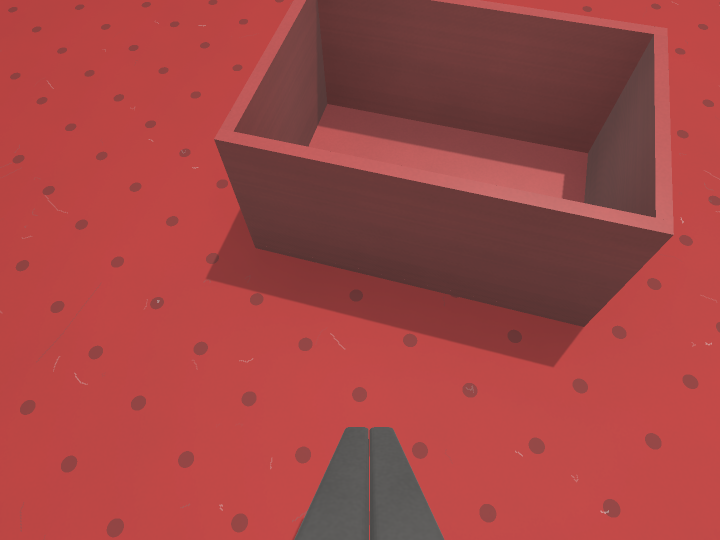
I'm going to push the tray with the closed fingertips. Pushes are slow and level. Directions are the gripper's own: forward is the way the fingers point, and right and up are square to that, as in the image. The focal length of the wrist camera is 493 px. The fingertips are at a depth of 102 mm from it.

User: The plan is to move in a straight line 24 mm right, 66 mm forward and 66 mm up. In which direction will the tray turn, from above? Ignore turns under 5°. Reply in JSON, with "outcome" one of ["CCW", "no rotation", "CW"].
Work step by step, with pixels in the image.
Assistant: The push goes from (369, 442) to (448, 117).
In the image, it goes mostly up.
The center of mass is at (441, 159). Projected to the push's height, it's at (452, 102).
The push's line passes through the center of mass.
Pushing up, through the center of mass, slides it with almost no turn.
Answer: {"outcome": "no rotation"}
